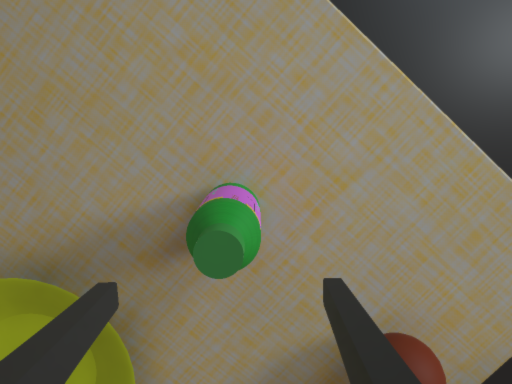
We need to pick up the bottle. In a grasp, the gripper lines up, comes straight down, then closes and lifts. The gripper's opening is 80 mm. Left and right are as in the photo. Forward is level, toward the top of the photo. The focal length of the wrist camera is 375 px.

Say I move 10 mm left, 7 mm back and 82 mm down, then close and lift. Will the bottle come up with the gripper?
Yes.
